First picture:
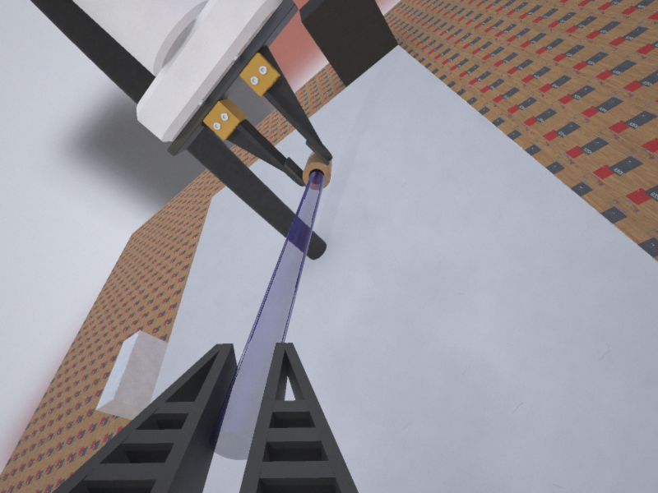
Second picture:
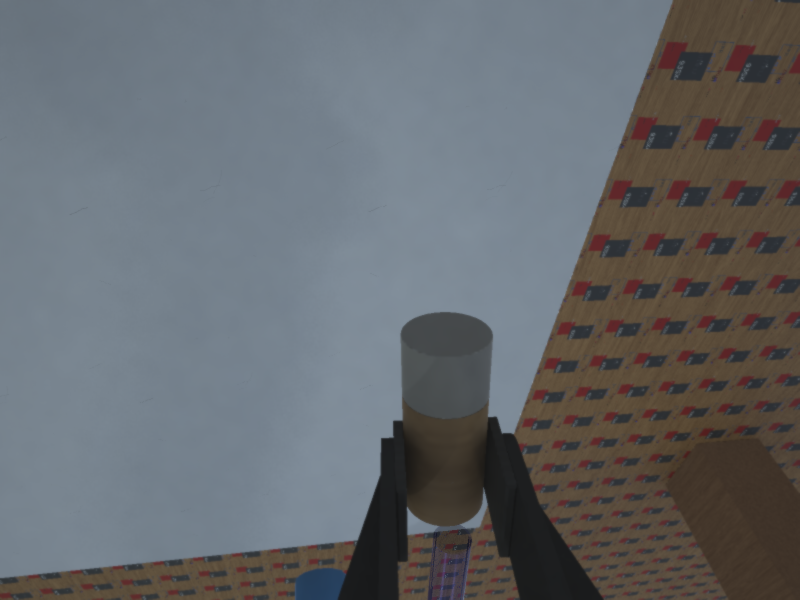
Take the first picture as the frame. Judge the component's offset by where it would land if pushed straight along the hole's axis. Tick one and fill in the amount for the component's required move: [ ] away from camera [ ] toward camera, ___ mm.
Away from camera, 2.5 mm
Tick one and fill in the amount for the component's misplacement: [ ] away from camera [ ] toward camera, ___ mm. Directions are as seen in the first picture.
Toward camera, 2.5 mm
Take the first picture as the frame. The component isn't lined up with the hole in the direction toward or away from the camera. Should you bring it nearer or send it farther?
Farther
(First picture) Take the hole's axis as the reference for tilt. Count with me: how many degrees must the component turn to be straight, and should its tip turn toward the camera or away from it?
3 degrees, away from the camera.
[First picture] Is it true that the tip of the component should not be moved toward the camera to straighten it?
Yes
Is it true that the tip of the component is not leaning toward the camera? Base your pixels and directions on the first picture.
No
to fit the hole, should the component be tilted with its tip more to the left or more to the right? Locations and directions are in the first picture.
left
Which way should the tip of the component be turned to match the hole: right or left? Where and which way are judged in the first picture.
Left
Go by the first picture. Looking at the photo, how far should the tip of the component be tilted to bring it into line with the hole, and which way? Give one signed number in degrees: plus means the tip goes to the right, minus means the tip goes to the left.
-2°
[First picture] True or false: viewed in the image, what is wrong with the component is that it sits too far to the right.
True
